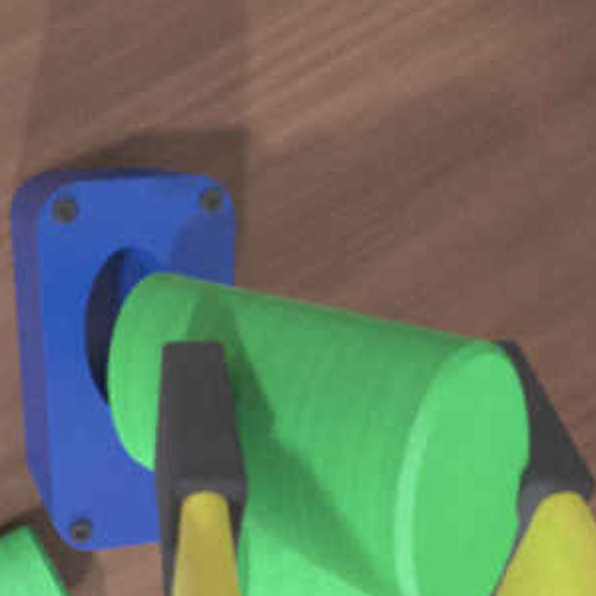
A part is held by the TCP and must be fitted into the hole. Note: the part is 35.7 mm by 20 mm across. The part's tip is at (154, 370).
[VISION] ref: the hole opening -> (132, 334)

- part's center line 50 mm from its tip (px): (342, 445)
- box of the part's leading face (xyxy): [111, 279, 196, 457]
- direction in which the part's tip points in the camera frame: [-0.43, -0.24, 0.87]
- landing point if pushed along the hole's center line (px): (115, 337)
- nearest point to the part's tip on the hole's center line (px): (174, 366)
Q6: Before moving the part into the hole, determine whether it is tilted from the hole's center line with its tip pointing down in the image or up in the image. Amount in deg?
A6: down, 1°
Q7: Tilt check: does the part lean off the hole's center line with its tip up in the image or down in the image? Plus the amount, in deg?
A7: down, 1°
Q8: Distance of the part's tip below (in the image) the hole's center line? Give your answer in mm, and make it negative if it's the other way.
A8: 1
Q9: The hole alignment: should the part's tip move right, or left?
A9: right
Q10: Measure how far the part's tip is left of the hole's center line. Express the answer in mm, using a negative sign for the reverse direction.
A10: 4
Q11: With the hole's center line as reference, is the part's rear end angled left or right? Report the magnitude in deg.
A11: right, 13°
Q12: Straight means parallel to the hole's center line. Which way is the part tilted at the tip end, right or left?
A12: Left
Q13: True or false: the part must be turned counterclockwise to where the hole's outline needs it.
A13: True
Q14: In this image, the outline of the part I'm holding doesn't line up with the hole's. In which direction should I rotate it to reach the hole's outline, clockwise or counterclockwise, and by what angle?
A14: Counterclockwise, 3°.
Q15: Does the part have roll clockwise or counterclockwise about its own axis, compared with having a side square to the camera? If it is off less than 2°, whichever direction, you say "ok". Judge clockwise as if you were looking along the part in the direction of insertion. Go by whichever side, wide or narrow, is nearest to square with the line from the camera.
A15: counterclockwise
